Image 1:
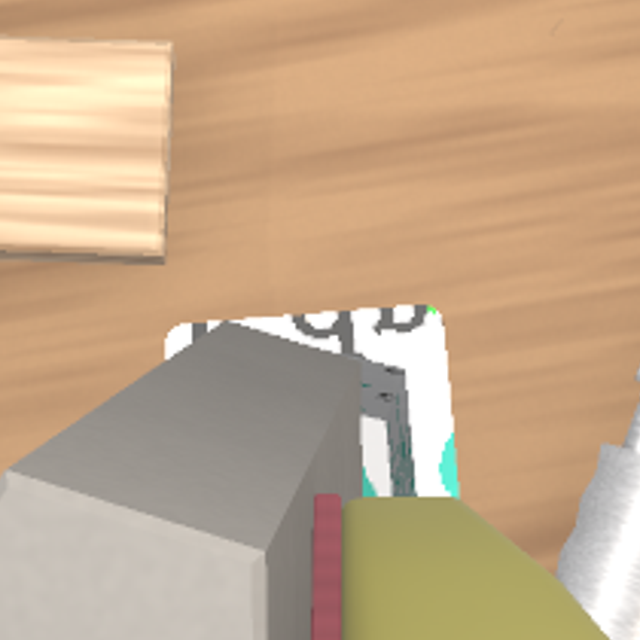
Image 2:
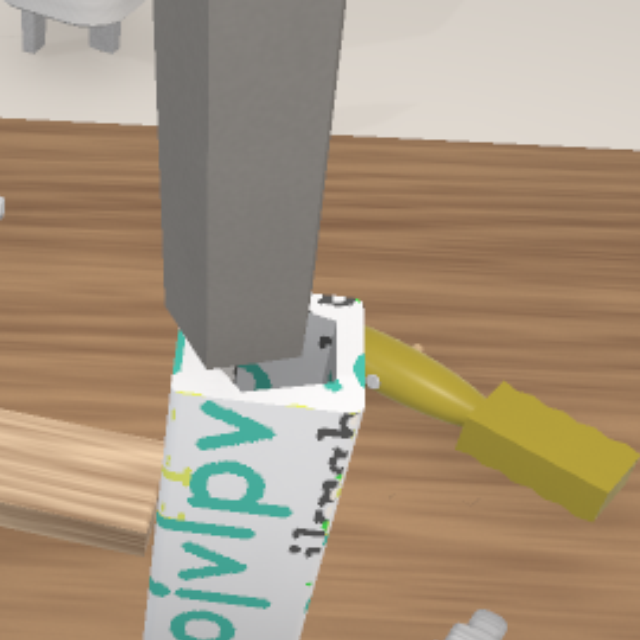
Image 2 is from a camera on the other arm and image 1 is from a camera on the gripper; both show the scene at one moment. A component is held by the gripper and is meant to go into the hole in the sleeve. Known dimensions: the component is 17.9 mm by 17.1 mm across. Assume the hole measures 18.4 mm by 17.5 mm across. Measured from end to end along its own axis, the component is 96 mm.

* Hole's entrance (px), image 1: [313, 447]
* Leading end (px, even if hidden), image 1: [265, 432]
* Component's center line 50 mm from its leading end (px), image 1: [197, 525]
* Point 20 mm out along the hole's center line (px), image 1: [316, 422]
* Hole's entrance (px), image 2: [270, 343]
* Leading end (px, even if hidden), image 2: [242, 316]
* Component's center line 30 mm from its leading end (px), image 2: [252, 111]
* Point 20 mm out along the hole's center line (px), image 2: [298, 198]
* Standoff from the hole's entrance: 2.6 mm
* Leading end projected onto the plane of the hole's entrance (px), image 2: [240, 333]
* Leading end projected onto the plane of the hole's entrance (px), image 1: [265, 435]

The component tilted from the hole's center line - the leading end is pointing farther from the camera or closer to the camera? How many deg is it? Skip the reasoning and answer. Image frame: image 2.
Farther, 12°

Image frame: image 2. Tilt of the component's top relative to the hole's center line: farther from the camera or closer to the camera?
Closer

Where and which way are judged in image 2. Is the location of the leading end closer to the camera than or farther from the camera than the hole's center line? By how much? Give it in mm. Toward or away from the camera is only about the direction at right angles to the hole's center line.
Farther, 1.1 mm

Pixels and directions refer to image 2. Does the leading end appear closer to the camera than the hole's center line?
No

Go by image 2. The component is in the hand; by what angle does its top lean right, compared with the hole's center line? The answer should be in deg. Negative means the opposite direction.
-4

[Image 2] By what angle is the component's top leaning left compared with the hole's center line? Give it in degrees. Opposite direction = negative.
4

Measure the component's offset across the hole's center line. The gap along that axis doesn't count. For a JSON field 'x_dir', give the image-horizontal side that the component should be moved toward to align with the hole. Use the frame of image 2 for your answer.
right

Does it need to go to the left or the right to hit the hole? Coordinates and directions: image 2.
right
